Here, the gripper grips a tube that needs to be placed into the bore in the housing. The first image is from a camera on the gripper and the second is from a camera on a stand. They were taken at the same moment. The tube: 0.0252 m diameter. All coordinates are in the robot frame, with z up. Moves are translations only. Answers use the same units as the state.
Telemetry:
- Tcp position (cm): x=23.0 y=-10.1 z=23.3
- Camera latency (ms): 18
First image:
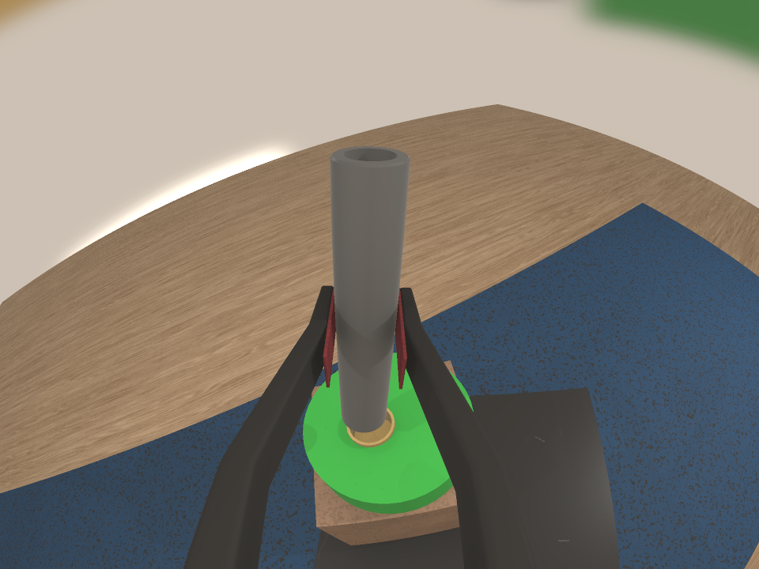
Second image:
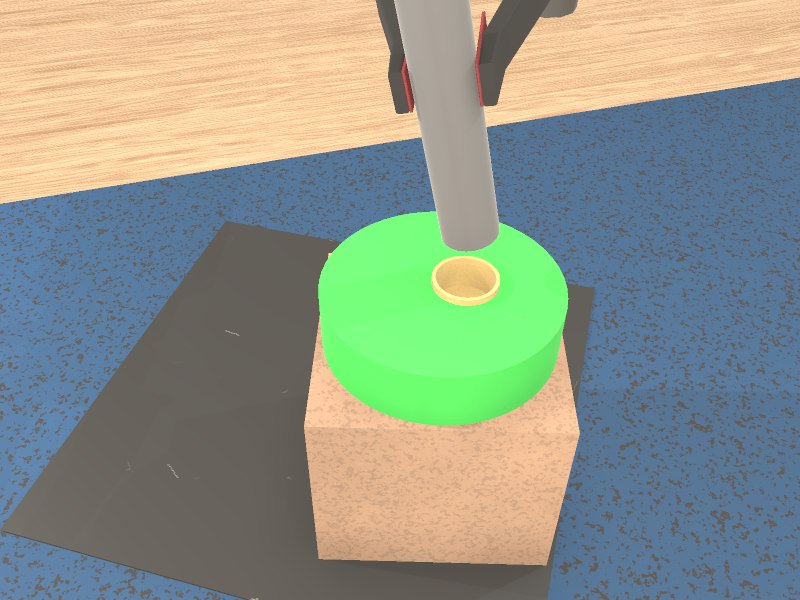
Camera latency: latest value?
18 ms
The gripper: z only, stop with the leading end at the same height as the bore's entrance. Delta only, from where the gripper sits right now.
x=0.0 y=0.0 z=-2.2
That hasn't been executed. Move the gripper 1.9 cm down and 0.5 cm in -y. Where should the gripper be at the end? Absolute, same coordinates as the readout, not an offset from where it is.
x=23.0 y=-10.6 z=21.4
